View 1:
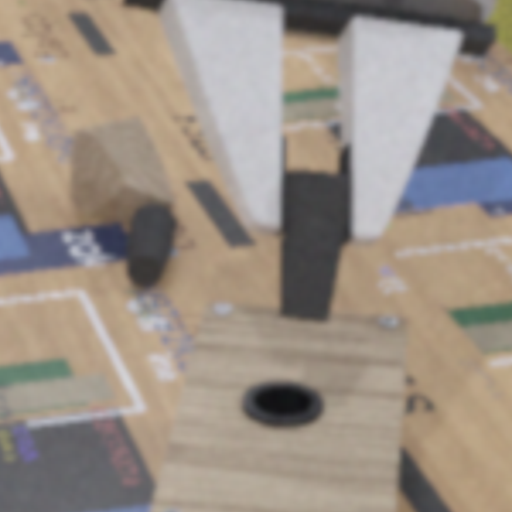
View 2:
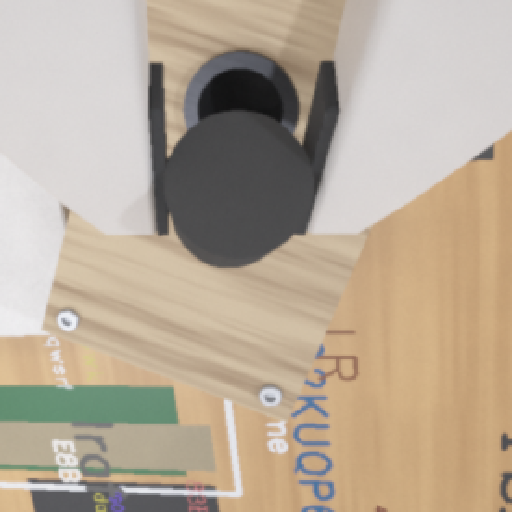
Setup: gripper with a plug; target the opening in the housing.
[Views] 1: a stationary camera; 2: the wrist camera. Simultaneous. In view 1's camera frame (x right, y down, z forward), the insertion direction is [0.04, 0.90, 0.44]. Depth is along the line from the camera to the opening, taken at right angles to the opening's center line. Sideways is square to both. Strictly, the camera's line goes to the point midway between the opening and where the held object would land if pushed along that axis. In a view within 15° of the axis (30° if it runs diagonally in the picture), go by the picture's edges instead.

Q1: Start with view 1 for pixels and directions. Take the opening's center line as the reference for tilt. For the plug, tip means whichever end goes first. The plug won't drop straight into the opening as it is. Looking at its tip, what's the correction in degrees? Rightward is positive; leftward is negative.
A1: +3.6°

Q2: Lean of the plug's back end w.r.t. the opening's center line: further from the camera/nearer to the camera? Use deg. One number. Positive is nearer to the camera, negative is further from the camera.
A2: -31.1

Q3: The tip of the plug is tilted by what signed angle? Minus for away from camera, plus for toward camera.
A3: +31.1°

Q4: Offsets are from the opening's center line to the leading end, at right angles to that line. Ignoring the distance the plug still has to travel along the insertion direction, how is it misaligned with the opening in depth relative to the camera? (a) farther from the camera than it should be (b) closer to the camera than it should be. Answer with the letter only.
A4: b

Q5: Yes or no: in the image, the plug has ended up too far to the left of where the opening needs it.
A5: No

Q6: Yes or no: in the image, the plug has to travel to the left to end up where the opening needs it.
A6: Yes

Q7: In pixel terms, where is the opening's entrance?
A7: [282, 401]

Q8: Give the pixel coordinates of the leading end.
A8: [303, 319]

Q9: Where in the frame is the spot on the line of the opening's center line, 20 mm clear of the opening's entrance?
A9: [285, 333]

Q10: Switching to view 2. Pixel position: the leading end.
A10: [223, 228]

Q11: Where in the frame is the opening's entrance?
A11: [239, 111]

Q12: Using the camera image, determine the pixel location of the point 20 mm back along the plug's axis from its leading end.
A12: [230, 207]

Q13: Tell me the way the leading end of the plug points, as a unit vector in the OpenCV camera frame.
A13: [0.02, 0.11, 0.99]

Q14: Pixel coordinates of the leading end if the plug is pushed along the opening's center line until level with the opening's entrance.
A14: [248, 170]

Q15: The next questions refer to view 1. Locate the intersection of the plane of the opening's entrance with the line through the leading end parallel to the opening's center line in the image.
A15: [299, 422]
